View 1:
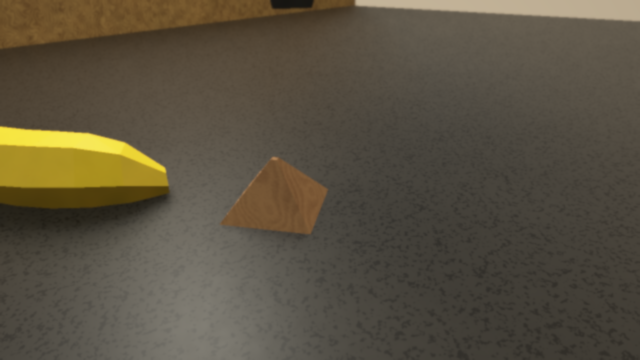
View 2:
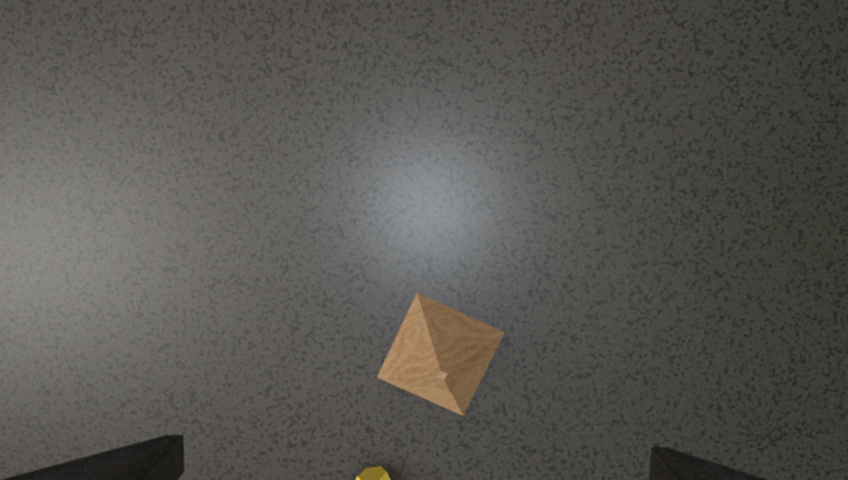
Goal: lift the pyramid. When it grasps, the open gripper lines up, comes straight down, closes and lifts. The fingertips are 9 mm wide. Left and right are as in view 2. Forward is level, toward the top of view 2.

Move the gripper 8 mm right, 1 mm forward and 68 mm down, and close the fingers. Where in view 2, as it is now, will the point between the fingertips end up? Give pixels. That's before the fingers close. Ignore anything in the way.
(442, 357)

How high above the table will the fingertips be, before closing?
13 mm

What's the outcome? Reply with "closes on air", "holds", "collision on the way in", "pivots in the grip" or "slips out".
slips out

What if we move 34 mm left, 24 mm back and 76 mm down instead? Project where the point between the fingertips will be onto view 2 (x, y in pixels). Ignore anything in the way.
(330, 416)

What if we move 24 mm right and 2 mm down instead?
(518, 455)
